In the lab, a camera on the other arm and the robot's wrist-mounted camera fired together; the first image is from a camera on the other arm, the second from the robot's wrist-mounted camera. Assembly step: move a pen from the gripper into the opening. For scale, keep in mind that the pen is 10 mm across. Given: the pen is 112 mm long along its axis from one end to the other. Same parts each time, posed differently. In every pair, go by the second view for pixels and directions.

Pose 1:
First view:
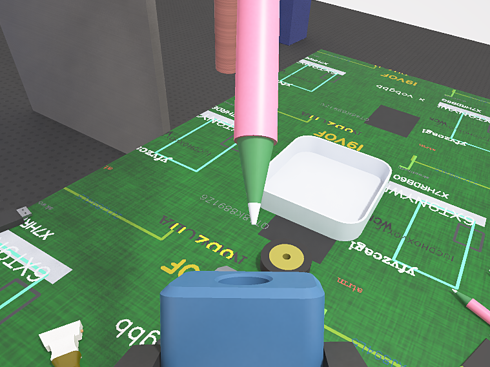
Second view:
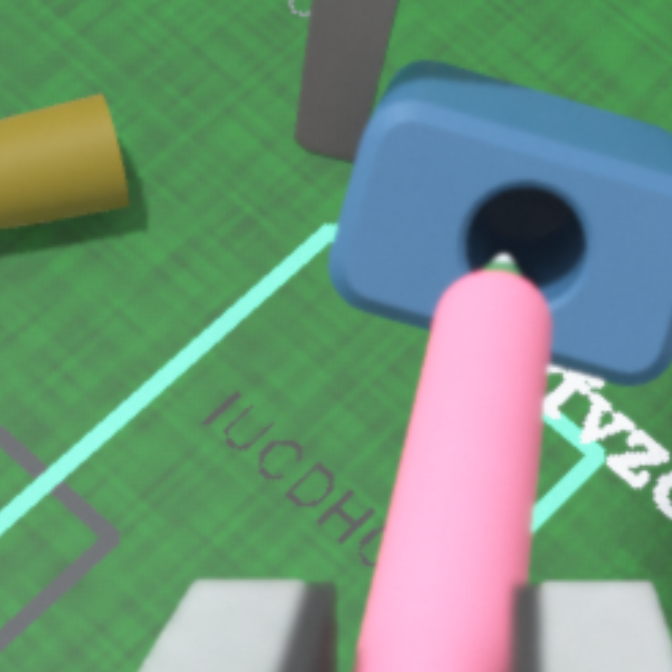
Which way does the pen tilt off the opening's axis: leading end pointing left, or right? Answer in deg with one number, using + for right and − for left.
2
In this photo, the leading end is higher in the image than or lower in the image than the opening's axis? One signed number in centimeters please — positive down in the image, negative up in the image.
-0.09
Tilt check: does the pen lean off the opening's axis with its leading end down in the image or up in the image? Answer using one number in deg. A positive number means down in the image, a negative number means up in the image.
-8
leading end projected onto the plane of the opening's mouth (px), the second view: (505, 238)
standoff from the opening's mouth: 1.27 cm

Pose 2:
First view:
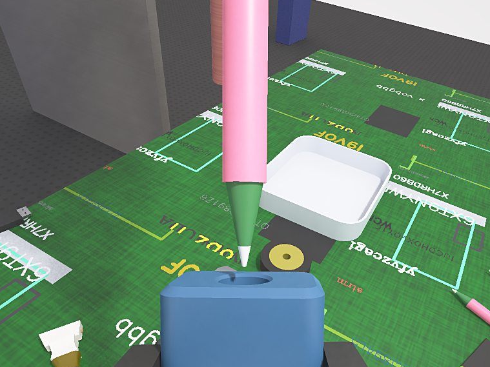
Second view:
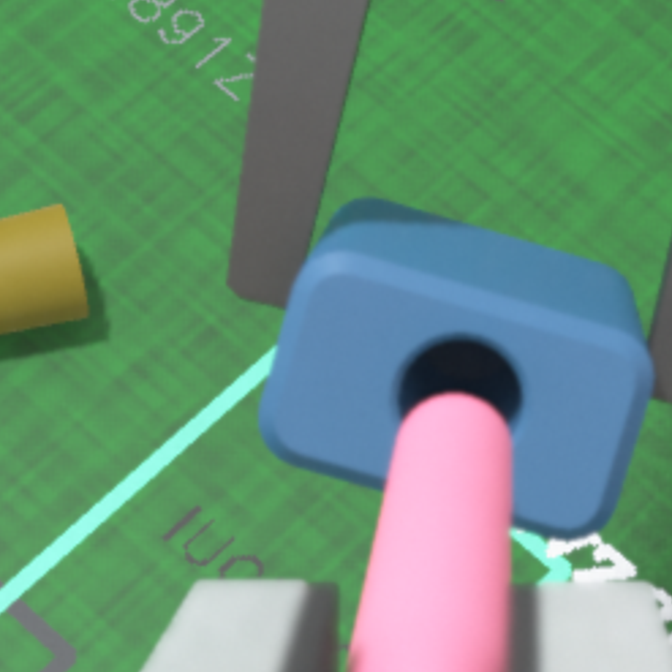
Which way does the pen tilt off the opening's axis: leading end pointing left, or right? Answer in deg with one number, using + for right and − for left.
0
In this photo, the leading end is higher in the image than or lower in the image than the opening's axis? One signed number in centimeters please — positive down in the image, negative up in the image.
0.00
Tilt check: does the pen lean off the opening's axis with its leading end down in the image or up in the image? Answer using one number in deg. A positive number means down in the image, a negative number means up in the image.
0
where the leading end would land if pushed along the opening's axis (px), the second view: (460, 401)
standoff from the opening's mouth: 0.29 cm

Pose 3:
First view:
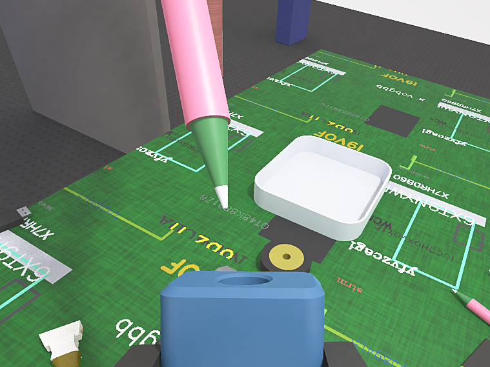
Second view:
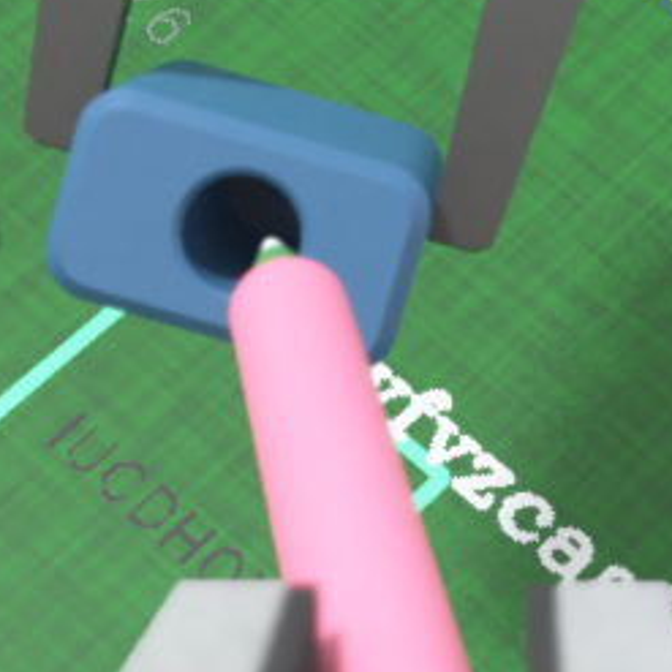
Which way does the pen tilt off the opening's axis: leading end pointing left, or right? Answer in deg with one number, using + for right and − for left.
-10
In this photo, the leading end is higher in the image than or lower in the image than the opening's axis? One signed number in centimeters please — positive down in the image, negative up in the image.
-0.14
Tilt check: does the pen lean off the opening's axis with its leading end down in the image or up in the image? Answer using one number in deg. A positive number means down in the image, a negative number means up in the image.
-10
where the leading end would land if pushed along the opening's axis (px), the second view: (286, 221)
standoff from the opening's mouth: 1.64 cm

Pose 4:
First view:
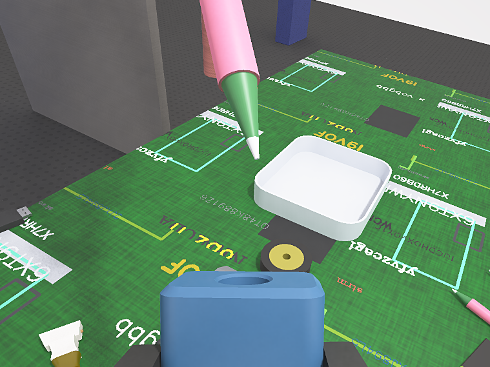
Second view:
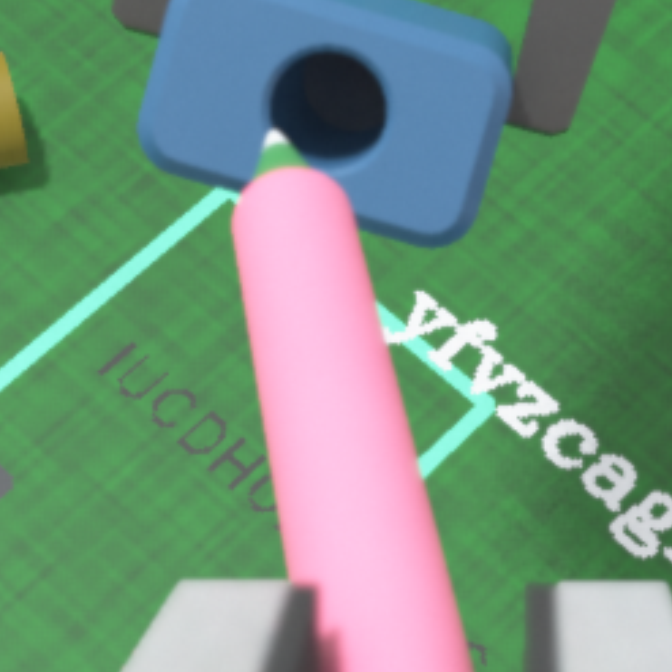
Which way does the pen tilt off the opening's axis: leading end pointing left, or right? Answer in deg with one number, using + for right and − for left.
-9
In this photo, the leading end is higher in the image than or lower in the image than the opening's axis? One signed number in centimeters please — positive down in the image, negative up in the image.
-0.01
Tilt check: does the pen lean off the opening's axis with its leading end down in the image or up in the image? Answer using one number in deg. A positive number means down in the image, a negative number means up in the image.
-17
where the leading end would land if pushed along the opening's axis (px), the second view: (299, 109)
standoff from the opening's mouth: 2.78 cm

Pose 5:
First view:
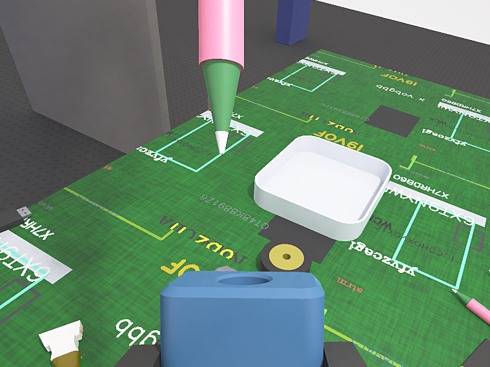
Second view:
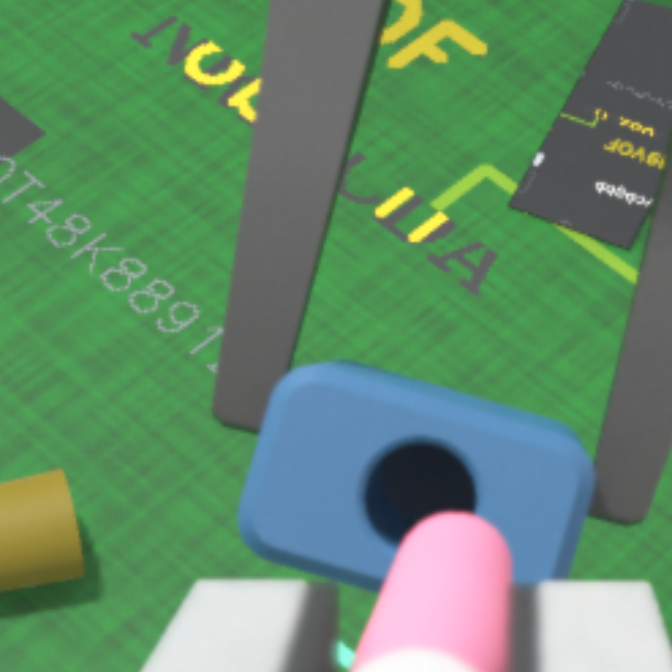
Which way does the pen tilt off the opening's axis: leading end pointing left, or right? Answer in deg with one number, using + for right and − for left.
0
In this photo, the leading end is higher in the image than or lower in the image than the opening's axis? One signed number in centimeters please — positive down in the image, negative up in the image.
0.26
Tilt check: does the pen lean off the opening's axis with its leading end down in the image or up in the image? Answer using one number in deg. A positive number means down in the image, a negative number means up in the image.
-1
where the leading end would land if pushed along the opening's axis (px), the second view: (466, 524)
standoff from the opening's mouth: 2.89 cm

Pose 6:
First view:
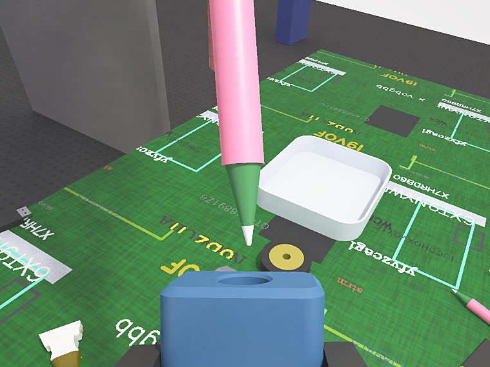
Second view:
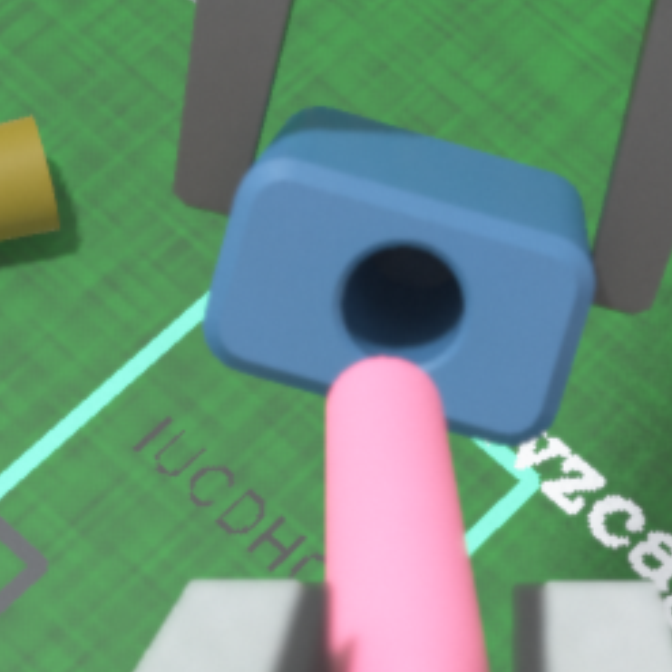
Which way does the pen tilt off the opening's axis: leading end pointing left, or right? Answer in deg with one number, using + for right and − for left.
-4
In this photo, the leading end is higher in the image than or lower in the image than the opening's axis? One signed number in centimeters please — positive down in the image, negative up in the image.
0.39
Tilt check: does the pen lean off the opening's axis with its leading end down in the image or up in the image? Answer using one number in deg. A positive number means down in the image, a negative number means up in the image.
-1
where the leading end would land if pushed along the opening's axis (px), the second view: (383, 347)
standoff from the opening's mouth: 0.74 cm
